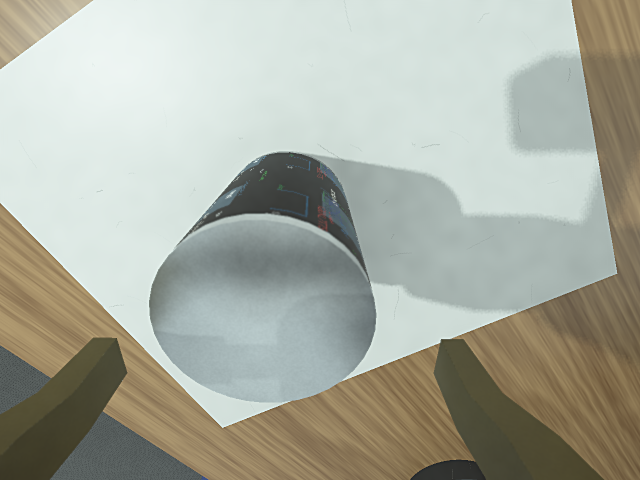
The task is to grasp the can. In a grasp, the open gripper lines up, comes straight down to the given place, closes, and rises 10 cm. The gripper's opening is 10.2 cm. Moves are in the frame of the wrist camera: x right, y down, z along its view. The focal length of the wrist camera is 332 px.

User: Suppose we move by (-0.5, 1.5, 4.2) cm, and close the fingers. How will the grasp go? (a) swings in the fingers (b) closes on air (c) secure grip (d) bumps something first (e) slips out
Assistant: e
